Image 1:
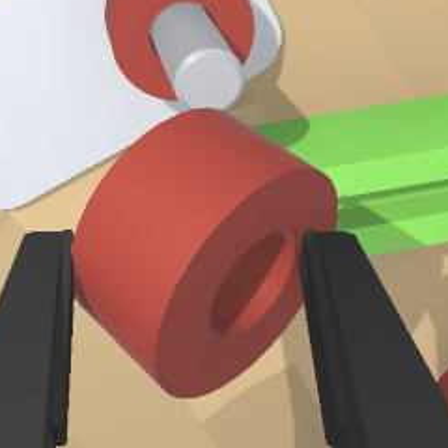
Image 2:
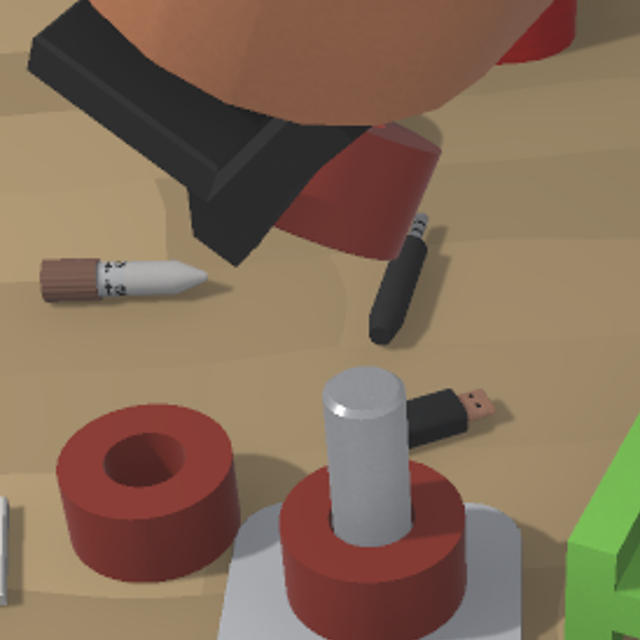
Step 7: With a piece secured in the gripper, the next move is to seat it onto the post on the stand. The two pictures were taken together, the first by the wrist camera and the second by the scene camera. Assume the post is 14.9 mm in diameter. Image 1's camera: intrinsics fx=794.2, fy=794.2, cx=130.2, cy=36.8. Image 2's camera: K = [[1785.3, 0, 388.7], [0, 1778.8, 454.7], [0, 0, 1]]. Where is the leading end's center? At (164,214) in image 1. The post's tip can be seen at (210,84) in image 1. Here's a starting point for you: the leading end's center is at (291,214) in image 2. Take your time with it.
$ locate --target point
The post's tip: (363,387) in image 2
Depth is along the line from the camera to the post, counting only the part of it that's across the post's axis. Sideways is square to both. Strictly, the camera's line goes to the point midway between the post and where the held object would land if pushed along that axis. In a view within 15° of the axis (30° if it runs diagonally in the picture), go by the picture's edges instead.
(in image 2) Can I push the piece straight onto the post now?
Not yet. Tilt the piece's tail end 26° to the left and 23° toward the viewer, pivoting on its leading end. Move the piece 9.6 mm to the right and 14.0 mm away from the viewer. Then guide it straight on.
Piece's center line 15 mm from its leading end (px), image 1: (238,273)
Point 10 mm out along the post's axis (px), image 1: (221,103)
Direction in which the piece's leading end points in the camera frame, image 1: [-0.64, -0.39, 0.66]
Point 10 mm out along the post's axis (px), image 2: (360,343)
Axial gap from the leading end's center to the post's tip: 46.7 mm
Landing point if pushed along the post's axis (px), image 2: (312,442)
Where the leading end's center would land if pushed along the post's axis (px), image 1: (128,90)

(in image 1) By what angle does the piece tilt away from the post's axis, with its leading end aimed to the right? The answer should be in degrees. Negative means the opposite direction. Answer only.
-27

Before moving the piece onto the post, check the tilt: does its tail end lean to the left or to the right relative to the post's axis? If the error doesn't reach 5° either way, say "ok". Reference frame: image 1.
Right

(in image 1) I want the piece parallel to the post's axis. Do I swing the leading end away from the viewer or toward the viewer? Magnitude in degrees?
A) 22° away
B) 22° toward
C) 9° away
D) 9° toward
A

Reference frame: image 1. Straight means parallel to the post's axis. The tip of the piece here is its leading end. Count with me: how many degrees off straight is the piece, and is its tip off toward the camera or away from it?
22 degrees, toward the camera.
